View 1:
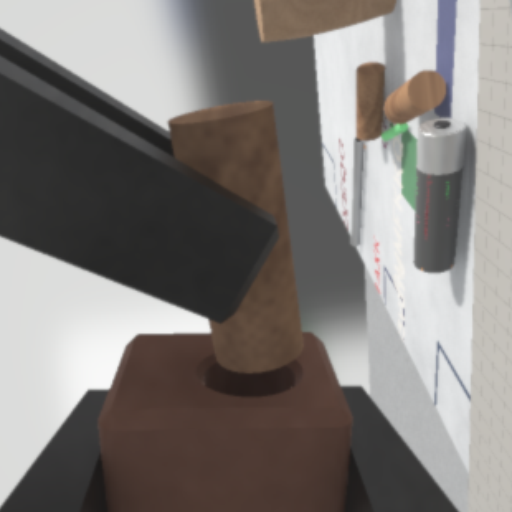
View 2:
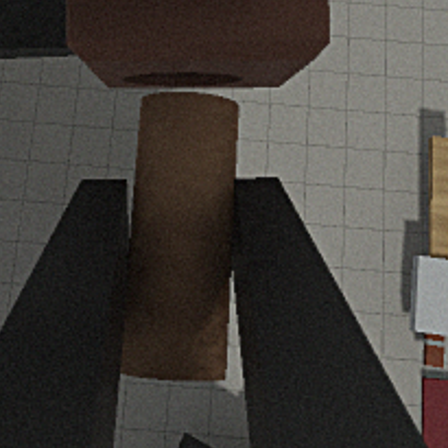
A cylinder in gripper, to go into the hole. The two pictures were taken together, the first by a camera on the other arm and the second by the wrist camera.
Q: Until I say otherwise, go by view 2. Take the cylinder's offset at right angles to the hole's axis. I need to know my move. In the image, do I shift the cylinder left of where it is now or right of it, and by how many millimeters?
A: Left of it, 1.1 mm
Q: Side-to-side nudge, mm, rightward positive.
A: -1.1 mm
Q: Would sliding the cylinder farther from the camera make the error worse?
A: Yes
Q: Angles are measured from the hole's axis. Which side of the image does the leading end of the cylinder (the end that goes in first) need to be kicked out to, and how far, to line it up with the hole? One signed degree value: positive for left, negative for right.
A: 4°
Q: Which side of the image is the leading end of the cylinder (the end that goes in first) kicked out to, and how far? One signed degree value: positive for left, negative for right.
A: -4°
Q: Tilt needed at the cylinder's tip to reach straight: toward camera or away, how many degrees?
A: Toward, 9°
